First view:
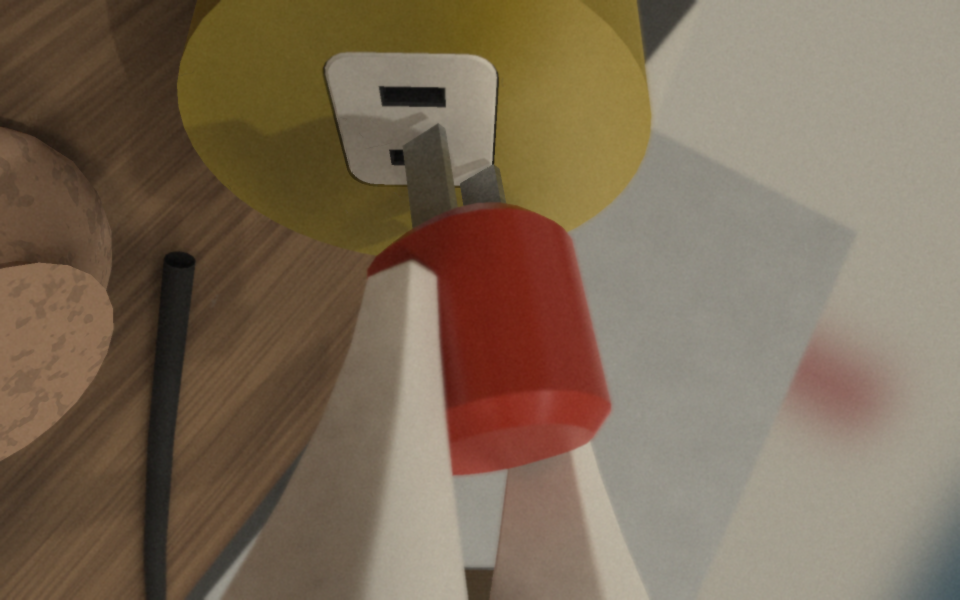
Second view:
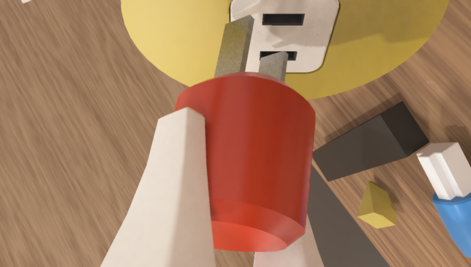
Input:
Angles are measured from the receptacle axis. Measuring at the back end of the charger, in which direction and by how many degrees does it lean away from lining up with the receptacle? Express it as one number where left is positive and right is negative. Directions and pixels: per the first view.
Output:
-9°

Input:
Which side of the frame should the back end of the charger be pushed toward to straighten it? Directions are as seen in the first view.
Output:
Left

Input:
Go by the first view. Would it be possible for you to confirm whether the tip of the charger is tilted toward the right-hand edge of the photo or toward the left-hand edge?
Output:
It is tilted toward the left-hand edge.

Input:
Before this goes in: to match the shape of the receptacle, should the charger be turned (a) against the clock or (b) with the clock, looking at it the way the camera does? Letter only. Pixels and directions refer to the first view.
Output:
b

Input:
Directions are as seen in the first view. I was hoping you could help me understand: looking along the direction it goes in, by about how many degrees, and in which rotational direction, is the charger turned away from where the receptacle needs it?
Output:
37° counterclockwise

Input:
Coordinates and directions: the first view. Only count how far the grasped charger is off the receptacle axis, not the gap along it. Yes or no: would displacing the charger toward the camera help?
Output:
Yes

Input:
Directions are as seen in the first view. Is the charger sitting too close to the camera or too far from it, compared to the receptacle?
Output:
Too far

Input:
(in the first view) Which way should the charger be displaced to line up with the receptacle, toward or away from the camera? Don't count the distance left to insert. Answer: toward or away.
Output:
toward

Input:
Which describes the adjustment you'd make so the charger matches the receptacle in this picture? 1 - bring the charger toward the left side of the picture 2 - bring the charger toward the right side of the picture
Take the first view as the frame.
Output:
1
